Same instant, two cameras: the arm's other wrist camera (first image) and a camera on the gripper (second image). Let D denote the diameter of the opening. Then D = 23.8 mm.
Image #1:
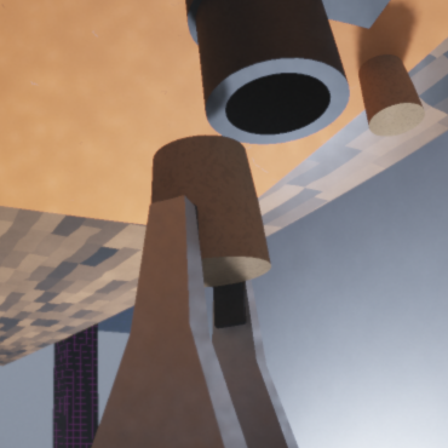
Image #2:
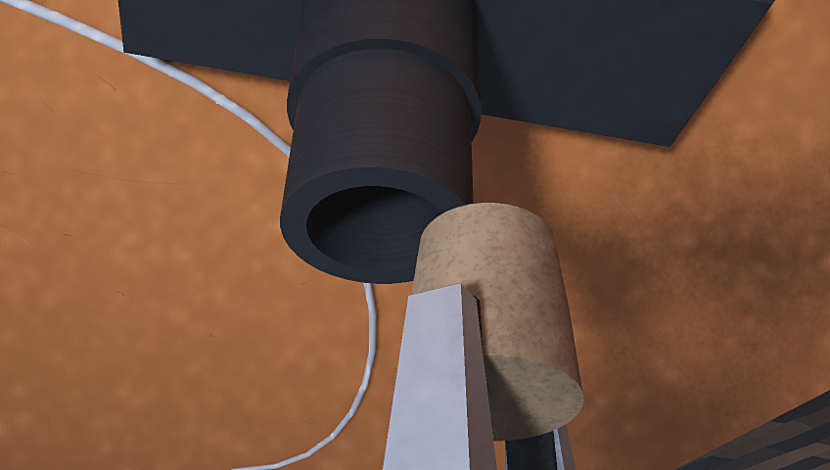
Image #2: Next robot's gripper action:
Swing the gripped stopper's back end 3° to the far side, pivoting on its leading end. Move the gripped stopper 17.7 mm left and 7.4 mm to the far side. Then guide it straight in.
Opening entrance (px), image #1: [278, 106]
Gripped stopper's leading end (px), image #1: [199, 158]
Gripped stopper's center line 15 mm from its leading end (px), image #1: [206, 222]
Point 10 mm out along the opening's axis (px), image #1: [285, 145]
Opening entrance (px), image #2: [377, 231]
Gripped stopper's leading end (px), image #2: [487, 247]
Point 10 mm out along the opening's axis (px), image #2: [374, 281]
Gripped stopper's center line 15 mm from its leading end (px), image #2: [488, 330]
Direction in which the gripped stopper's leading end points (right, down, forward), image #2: [0.05, -0.78, 0.62]
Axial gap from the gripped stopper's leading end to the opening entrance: 8.3 mm
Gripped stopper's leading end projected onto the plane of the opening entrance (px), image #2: [485, 204]
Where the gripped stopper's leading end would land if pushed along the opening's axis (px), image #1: [196, 126]
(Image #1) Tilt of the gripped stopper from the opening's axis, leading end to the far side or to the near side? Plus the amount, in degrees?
3° to the near side
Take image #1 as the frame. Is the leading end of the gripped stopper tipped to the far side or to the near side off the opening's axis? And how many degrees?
3° to the near side
